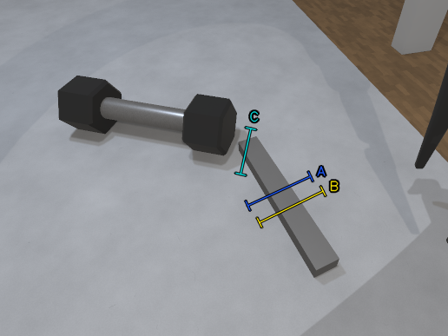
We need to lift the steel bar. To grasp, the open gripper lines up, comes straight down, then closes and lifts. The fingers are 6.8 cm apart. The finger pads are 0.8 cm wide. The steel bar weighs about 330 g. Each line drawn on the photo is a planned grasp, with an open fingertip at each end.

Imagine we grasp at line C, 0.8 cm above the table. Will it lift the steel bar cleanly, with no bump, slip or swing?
No
